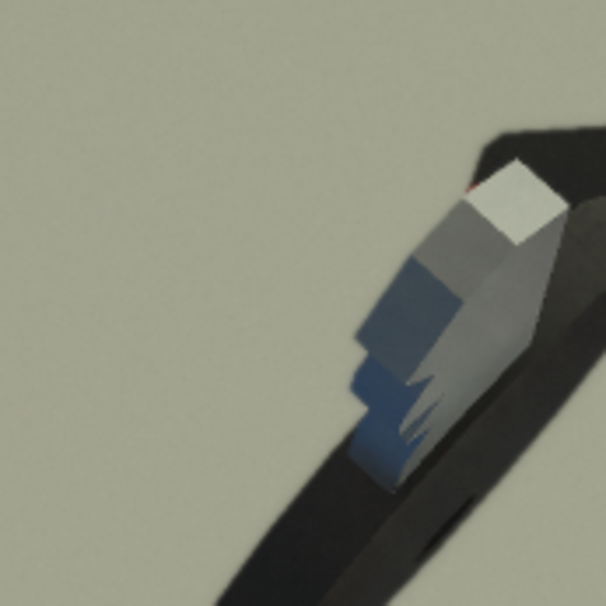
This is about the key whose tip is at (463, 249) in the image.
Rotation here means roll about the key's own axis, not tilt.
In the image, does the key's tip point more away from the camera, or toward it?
Toward

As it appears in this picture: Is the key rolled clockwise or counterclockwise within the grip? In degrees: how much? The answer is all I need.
Clockwise, 23.3°

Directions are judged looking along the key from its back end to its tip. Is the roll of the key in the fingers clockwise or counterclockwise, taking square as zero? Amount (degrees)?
Counterclockwise, 23.3°
